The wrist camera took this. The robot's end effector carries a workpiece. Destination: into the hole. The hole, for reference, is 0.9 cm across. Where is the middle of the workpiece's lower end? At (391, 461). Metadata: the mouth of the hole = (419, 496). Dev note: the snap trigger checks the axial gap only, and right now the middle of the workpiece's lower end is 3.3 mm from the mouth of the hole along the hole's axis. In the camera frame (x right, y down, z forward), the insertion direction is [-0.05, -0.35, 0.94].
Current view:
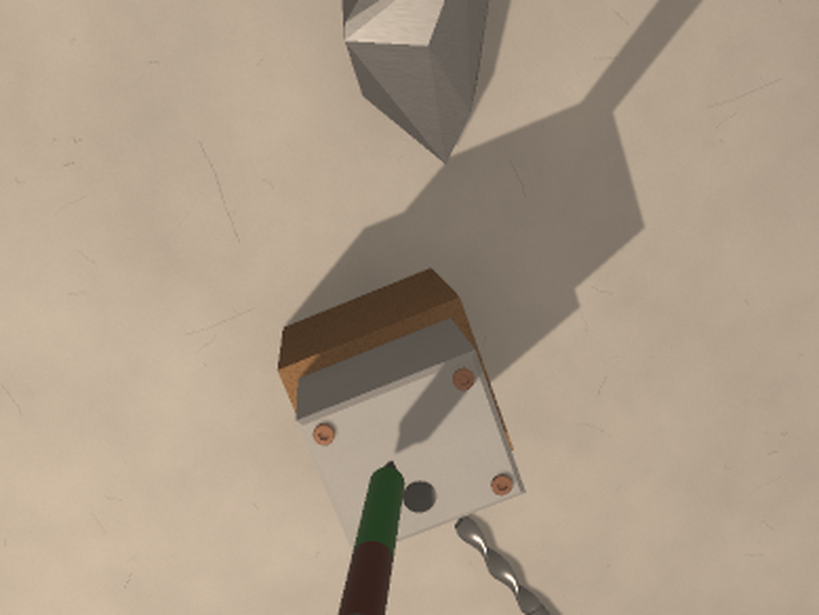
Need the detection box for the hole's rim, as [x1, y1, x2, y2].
[402, 480, 436, 512]
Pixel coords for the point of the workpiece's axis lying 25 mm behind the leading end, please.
(383, 500)
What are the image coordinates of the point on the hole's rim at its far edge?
(423, 512)
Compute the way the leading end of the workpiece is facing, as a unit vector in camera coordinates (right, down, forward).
[0.09, -0.40, 0.91]
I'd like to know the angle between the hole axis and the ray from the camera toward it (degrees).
20.7
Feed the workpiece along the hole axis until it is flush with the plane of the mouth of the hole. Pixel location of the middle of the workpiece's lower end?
(390, 457)
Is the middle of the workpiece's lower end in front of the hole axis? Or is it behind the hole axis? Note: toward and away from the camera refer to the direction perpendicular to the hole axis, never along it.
In front
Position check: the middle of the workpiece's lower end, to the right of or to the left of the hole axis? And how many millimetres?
4.6 mm left
